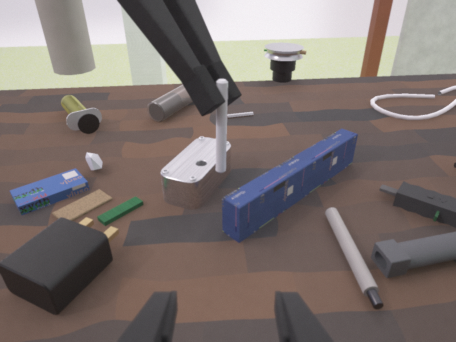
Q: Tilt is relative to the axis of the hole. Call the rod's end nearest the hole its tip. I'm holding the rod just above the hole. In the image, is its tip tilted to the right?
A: No
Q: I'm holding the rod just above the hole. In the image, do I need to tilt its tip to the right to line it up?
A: Yes
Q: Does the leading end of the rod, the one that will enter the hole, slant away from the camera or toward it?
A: toward
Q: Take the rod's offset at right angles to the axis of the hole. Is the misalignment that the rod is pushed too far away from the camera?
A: No
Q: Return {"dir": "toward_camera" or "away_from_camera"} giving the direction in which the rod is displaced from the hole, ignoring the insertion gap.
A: {"dir": "toward_camera"}
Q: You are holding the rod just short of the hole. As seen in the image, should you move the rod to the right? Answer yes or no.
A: No
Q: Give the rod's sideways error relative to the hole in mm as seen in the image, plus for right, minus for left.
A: +14.6 mm
